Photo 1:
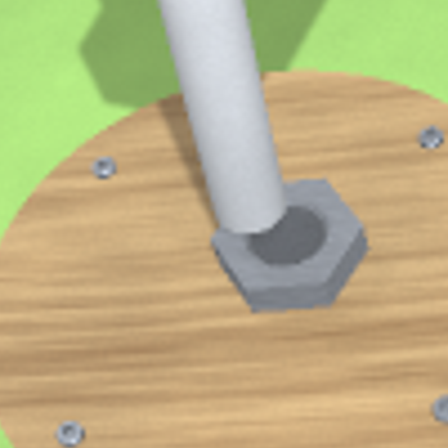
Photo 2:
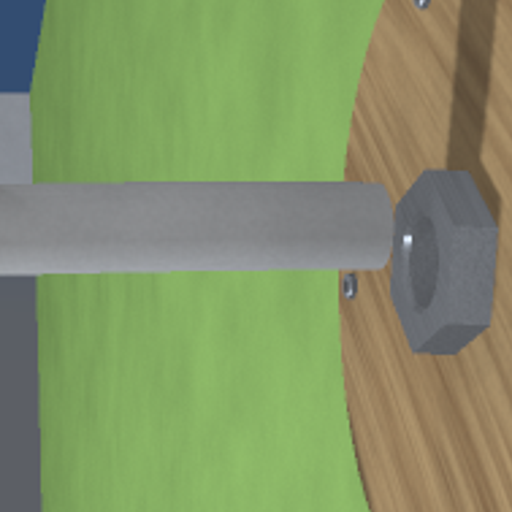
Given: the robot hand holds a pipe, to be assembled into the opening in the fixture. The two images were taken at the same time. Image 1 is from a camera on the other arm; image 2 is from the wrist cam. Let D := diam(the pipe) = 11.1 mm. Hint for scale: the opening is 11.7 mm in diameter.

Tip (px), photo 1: (250, 204)
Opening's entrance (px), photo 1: (286, 232)
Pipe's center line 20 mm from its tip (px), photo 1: (228, 117)
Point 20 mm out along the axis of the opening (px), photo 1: (261, 146)
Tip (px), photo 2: (377, 225)
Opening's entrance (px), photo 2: (419, 262)
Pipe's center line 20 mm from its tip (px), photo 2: (228, 226)
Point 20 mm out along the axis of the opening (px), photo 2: (270, 257)
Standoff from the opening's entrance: 4.9 mm
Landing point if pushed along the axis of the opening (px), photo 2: (413, 227)
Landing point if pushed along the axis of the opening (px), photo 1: (256, 224)
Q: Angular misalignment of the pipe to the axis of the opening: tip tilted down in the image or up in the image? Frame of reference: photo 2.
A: Up
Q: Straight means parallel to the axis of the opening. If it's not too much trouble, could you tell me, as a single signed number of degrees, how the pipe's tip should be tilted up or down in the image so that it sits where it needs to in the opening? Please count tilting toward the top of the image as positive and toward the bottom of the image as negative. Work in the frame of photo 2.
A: -2°
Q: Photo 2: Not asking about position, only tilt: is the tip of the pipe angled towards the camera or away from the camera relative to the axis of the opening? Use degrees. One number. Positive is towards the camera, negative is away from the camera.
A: -1
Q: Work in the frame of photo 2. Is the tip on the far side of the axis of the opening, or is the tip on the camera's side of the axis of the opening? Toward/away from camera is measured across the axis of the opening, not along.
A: Far side
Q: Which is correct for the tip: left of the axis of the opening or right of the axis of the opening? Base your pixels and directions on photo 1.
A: Left
